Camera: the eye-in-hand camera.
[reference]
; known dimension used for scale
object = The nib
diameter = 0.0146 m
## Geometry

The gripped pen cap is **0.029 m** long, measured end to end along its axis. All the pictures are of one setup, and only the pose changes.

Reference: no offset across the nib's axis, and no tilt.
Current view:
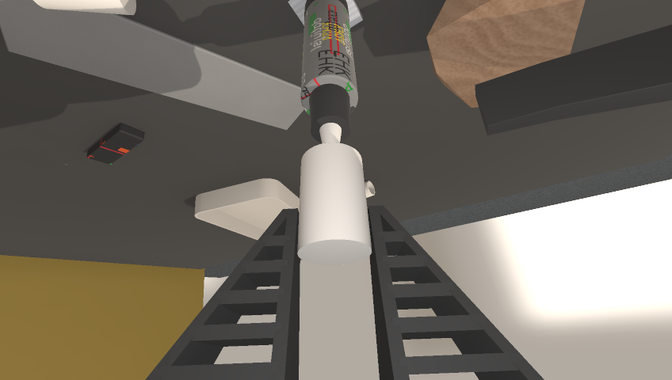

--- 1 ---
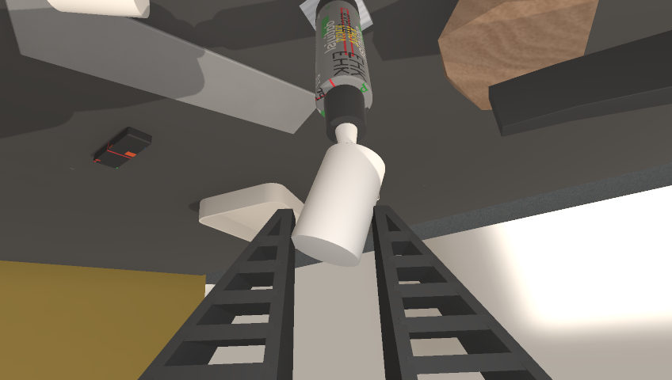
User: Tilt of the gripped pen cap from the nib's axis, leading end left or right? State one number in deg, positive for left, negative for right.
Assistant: -20

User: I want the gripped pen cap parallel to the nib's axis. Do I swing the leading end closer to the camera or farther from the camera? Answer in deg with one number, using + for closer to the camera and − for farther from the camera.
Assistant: -2
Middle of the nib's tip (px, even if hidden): (348, 153)
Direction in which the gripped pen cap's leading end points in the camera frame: [0.31, -0.82, 0.48]

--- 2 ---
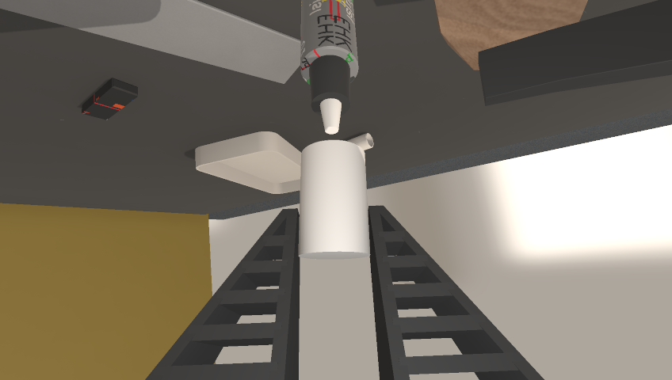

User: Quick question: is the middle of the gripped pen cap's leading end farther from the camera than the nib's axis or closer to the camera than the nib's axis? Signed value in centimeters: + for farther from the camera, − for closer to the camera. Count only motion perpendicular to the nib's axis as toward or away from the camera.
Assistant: -0.50

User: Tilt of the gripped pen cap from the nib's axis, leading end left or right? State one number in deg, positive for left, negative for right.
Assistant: -1

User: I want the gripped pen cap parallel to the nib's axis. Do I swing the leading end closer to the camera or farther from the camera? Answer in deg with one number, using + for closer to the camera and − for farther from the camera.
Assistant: -2
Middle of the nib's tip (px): (331, 130)
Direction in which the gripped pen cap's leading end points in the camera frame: [-0.01, -0.94, 0.33]

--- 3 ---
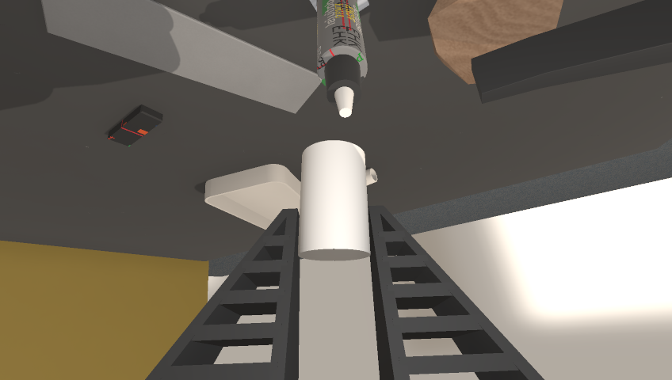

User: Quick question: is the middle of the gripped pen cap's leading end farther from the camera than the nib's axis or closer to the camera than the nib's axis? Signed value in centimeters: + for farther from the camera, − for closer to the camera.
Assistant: -0.56

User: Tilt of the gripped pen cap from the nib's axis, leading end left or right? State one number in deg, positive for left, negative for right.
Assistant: -2

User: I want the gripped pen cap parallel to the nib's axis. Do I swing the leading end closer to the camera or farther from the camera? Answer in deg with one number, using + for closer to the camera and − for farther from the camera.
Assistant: -10
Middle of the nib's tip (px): (345, 112)
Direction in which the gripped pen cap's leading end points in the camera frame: [-0.01, -0.92, 0.38]

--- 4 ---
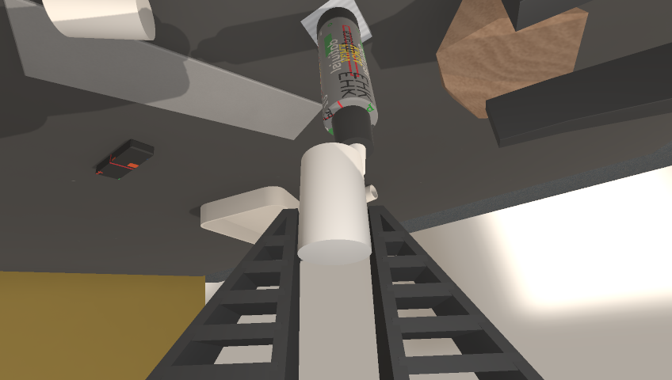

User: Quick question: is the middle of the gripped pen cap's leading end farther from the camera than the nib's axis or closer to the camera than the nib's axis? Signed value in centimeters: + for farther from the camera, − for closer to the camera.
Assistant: -0.79

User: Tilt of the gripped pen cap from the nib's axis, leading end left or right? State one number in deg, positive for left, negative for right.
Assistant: -2
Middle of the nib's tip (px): (358, 173)
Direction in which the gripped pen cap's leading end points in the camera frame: [-0.03, -0.84, 0.54]

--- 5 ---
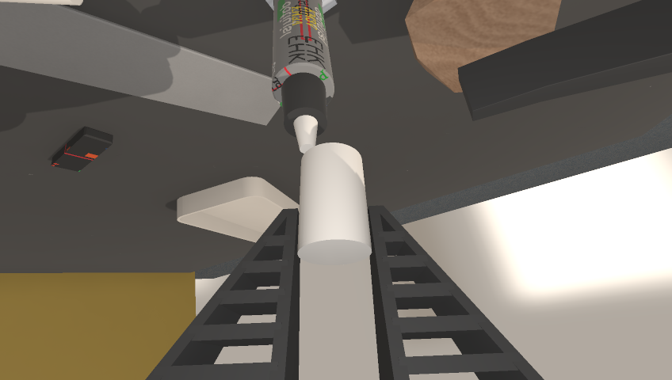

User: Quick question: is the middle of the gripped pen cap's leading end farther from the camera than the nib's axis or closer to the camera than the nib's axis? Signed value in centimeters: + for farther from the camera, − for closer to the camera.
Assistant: 0.63

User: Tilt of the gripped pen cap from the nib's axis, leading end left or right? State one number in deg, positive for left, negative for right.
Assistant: -4

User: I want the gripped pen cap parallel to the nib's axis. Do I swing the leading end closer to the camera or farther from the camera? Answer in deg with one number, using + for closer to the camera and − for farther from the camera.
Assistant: 1
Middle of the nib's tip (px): (307, 149)
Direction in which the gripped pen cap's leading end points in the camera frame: [-0.03, -0.84, 0.54]

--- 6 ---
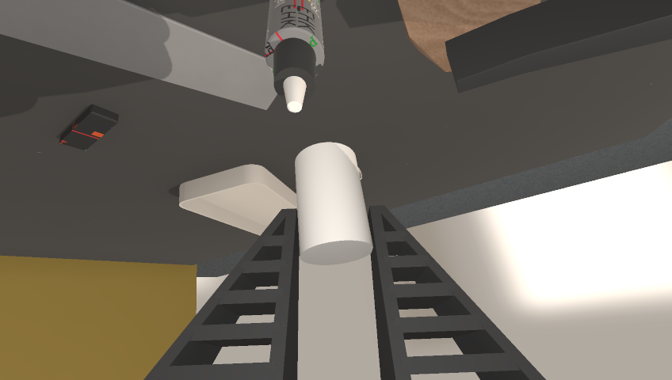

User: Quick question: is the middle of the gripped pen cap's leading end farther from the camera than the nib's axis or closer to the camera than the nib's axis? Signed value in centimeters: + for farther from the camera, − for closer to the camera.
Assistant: 0.83

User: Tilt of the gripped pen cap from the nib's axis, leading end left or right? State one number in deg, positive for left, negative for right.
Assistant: 3

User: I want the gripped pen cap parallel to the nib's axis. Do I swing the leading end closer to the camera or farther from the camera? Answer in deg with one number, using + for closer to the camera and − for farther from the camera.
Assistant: -1
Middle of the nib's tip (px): (294, 107)
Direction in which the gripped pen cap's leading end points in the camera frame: [-0.12, -0.86, 0.50]

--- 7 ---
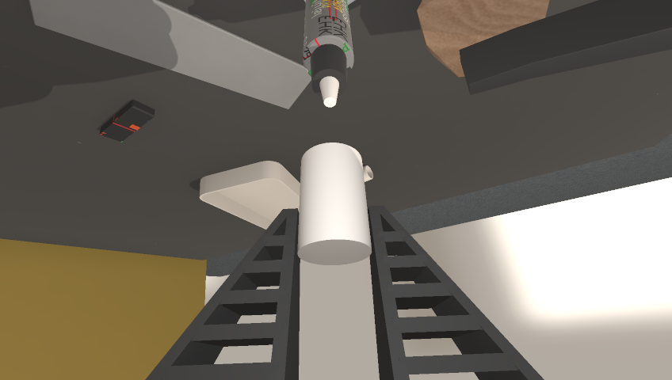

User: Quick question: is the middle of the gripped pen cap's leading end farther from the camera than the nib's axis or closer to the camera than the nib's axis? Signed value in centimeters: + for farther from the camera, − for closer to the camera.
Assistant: 0.03

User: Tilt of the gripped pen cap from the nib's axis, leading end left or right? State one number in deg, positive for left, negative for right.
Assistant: 0

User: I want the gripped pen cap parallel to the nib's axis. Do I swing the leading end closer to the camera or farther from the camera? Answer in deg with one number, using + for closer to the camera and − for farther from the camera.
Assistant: 0
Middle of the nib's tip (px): (330, 102)
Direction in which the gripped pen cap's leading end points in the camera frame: [-0.03, -0.84, 0.54]
